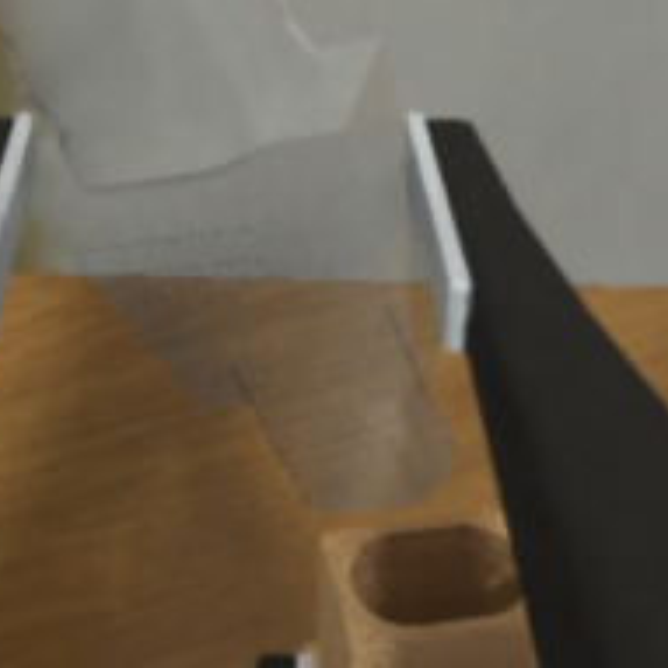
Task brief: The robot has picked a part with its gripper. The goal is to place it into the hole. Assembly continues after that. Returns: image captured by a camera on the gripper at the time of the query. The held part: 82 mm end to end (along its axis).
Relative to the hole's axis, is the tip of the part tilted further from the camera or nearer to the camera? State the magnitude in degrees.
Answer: Further, 7°
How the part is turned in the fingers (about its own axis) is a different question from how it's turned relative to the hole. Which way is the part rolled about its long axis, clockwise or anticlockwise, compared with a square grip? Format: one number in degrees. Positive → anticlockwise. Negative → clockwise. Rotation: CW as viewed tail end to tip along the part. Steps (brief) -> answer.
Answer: Across its tip, its midline runs from (305, 470) to (450, 465)
Square in the fingers, that would run from (301, 495) to (450, 440)
So it's rolled about 22° clockwise
So: -22
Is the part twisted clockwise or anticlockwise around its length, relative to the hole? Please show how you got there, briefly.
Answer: Across its tip, its midline runs from (305, 470) to (450, 465)
Matched to the hole, that would run from (302, 504) to (448, 431)
So it's rolled about 30° clockwise
So: Clockwise
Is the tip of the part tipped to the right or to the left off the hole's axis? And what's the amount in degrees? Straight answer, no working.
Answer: Right, 23°
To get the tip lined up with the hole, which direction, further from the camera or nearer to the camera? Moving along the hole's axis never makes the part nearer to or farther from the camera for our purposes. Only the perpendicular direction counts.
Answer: Nearer
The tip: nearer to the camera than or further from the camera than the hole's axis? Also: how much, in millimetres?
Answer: Further, 1.6 mm
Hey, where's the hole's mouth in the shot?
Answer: (439, 573)
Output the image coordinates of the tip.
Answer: (375, 468)
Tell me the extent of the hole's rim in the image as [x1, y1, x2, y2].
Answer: [350, 525, 527, 626]
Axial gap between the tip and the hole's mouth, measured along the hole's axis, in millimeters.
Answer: 10.0 mm
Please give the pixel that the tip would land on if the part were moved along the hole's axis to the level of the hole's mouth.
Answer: (372, 552)
